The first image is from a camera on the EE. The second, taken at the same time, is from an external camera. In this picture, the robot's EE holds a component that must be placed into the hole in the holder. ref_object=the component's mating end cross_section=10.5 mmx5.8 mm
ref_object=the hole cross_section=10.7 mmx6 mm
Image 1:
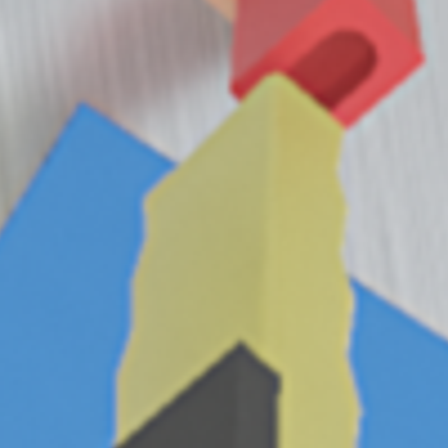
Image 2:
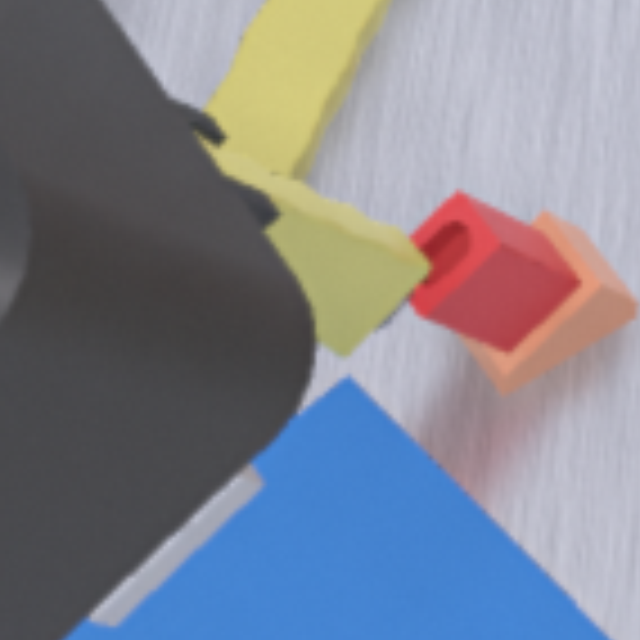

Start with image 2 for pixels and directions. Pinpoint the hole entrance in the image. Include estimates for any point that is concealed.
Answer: (440, 253)

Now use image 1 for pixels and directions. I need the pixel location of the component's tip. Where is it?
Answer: (245, 141)

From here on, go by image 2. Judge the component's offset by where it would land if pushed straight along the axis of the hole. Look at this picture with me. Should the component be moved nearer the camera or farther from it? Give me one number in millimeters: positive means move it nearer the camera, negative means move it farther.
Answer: +5 mm

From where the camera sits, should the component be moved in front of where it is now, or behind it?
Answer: in front

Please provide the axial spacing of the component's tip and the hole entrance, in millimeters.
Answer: 0 mm

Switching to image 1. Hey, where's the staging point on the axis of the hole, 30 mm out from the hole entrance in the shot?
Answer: (333, 226)

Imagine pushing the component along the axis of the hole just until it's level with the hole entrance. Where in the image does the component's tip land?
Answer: (245, 140)

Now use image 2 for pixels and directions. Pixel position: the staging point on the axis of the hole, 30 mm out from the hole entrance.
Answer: (346, 210)

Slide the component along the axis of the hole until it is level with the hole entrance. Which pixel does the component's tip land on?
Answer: (388, 299)

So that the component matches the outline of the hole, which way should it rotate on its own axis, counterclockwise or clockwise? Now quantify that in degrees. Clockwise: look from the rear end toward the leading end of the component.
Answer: Clockwise, 3°

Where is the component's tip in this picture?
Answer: (387, 299)

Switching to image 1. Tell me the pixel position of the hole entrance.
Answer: (327, 75)

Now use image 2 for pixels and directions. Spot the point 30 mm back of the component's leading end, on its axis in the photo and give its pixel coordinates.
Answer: (290, 258)

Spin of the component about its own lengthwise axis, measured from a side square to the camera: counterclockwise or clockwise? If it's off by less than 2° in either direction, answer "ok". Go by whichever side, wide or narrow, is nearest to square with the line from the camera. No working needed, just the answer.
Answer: Clockwise

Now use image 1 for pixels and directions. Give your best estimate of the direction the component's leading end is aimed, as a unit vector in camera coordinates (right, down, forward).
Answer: [-0.06, -0.29, 0.95]

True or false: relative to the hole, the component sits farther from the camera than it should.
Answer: True
